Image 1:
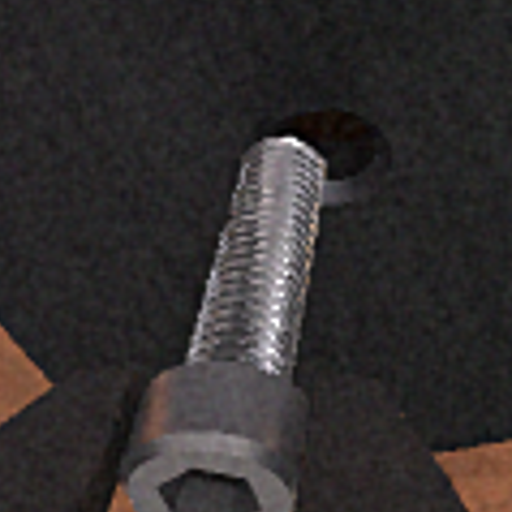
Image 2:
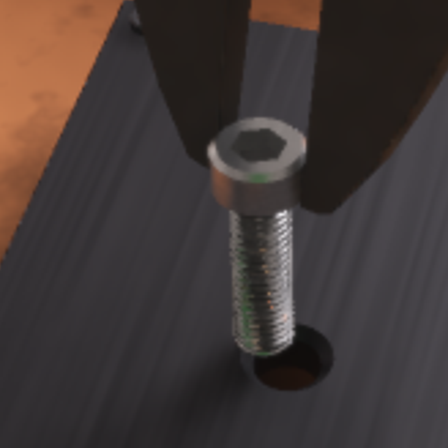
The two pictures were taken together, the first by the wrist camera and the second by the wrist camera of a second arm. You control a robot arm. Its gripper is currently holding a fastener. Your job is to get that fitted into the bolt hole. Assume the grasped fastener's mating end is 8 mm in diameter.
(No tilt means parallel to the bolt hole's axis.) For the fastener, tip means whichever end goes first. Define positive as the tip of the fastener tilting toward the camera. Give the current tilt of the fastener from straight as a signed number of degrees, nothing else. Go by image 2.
3
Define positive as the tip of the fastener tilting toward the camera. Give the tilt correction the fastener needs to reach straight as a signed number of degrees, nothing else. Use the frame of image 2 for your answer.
-3
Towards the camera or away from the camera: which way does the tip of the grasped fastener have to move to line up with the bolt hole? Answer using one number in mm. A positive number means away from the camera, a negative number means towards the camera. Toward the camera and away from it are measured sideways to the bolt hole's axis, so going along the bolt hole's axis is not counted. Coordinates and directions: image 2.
-2.2
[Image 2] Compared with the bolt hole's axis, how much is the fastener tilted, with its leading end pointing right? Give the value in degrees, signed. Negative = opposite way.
1
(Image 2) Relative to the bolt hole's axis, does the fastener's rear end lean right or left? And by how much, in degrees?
left, 1°
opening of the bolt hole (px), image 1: (327, 158)
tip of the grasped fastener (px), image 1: (284, 167)
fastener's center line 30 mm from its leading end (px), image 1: (219, 455)
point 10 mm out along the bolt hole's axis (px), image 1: (318, 236)
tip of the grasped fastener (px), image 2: (263, 336)
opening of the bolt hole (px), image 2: (287, 356)
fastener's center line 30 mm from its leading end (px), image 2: (259, 165)
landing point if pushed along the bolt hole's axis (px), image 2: (263, 344)
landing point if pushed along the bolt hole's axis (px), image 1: (286, 156)
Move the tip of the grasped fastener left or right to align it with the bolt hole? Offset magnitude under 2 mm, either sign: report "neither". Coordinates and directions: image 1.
right
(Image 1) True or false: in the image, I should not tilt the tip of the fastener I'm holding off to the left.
False
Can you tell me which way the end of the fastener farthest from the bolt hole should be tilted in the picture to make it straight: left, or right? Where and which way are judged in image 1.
Right
